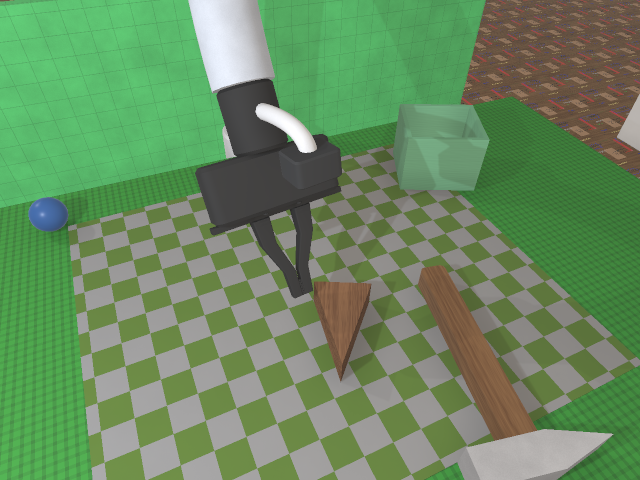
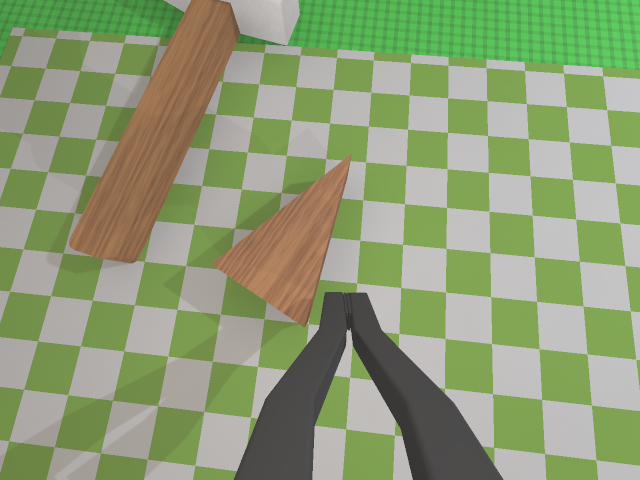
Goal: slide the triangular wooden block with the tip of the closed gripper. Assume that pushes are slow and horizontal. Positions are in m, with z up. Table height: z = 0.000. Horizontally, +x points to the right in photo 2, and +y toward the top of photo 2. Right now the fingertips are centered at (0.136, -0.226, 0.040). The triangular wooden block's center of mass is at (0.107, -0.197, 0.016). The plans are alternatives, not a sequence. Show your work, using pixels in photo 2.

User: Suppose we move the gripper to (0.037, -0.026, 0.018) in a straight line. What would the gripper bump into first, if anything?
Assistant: Path of the gripper's tip: (345, 300) to (203, 18)
Height above the table: 0.040 m to 0.018 m
After 0.051 m, a finger hits the triangular wooden block at (286, 224).
Answer: The triangular wooden block

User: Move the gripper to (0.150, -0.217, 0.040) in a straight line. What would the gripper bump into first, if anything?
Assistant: Path of the gripper's tip: (345, 300) to (372, 282)
Height above the table: 0.040 m to 0.040 m
Nothing is in the way.
Answer: Nothing
